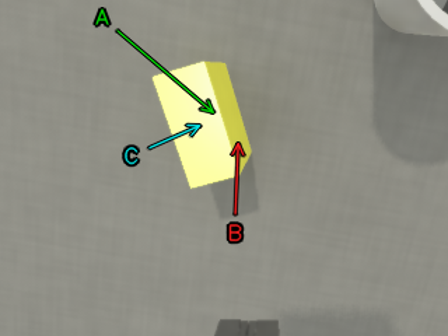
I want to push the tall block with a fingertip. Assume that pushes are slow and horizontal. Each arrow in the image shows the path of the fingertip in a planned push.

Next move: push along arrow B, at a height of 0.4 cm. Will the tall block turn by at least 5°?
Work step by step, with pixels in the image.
The push goes from (235, 214) to (238, 143).
In the image, it goes mostly up.
The center of mass is at (209, 120). Projected to the push's height, it's at (218, 114).
The push's line passes right of the center of mass.
Pushing up, right of the center of mass, turns it counterclockwise.
Answer: Yes
